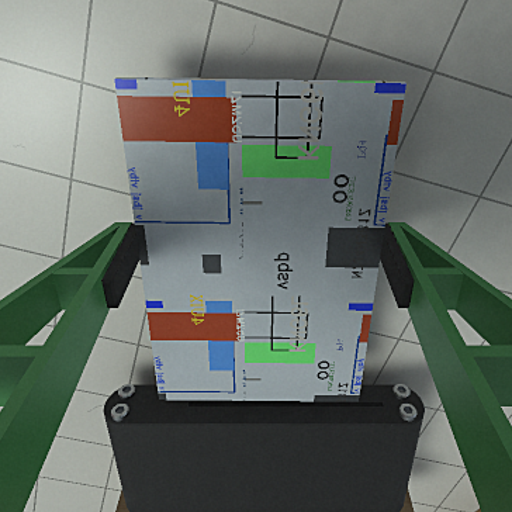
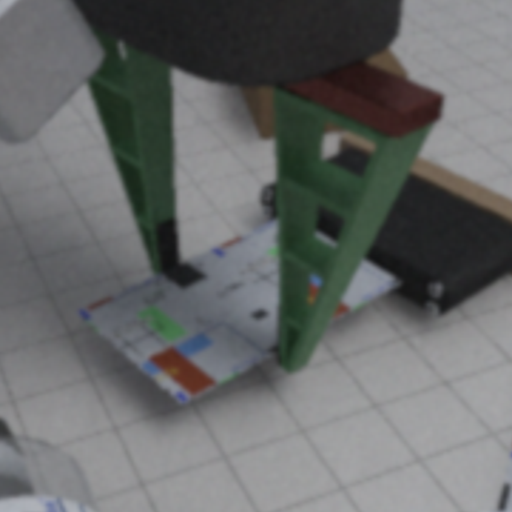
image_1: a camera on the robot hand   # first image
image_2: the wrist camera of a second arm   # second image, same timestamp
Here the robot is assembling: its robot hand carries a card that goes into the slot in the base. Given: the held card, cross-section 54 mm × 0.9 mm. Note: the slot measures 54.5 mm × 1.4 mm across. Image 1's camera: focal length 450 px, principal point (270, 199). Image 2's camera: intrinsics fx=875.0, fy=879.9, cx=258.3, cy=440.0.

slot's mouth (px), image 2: (334, 238)

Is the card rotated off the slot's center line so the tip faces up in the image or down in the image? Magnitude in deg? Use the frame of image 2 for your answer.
down, 1°

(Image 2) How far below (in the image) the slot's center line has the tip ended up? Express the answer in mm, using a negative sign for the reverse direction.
+3.6

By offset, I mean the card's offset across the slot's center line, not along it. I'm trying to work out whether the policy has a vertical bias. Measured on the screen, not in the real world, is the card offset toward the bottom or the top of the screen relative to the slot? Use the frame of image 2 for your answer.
Bottom
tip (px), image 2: (341, 247)
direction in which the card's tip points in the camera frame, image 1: [-0.01, 0.89, 0.45]
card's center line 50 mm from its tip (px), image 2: (224, 306)
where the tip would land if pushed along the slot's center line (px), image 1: (259, 410)
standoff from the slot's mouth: 4.1 mm
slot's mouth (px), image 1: (285, 404)
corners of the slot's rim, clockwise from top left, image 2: (282, 207), (391, 269), (390, 272), (282, 210)

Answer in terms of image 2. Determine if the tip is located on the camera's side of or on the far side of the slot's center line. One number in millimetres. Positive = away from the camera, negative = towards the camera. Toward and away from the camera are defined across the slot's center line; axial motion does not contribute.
-6.7

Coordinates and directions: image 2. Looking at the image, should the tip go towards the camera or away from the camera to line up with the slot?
away
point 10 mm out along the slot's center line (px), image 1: (286, 379)
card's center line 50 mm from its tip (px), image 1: (259, 244)
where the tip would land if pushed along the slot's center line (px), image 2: (350, 242)
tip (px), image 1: (259, 399)
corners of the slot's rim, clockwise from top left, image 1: (192, 402), (378, 402), (380, 406), (191, 406)
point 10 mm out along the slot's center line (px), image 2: (313, 249)

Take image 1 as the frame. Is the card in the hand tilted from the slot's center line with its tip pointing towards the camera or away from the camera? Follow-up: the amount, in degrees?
0°

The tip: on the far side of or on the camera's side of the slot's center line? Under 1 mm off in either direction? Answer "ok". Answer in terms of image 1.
camera's side
